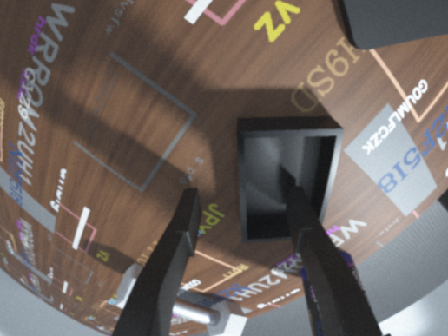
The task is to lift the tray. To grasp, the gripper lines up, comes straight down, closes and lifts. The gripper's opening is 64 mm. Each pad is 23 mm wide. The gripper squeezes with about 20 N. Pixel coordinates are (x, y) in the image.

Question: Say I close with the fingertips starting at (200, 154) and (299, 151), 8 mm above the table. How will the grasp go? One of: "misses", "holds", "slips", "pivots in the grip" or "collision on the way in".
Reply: holds
